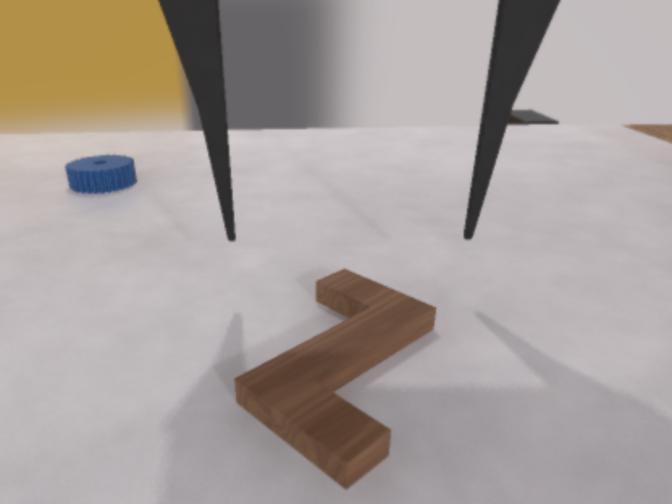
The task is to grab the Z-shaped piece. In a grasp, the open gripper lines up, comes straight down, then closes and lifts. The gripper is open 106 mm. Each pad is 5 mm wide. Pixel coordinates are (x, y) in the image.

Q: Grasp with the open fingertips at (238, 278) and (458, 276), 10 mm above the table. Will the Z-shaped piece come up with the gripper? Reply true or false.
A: false
